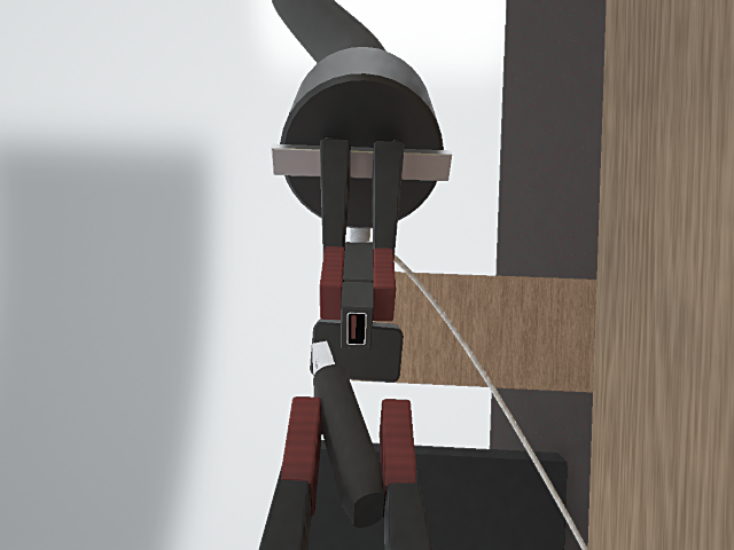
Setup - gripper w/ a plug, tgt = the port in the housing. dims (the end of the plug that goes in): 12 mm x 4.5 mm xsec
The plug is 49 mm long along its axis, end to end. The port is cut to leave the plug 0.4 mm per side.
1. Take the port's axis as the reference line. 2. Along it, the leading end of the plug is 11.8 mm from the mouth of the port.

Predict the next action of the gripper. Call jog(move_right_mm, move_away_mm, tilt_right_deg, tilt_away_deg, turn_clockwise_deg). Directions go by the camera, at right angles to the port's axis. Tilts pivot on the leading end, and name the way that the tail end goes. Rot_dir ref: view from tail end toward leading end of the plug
jog(10.4, -1.1, -17, 1, 0)
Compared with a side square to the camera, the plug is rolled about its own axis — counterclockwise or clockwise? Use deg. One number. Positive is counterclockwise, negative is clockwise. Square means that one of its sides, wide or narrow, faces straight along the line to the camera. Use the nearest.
-11.3
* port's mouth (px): (356, 329)
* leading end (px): (319, 356)
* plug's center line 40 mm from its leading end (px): (357, 476)
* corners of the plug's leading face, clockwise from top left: (311, 343), (327, 340), (327, 369), (313, 372)
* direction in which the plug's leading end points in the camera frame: [-0.29, -0.57, 0.77]
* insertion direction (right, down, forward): [0.00, -0.58, 0.81]
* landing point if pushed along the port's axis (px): (322, 329)
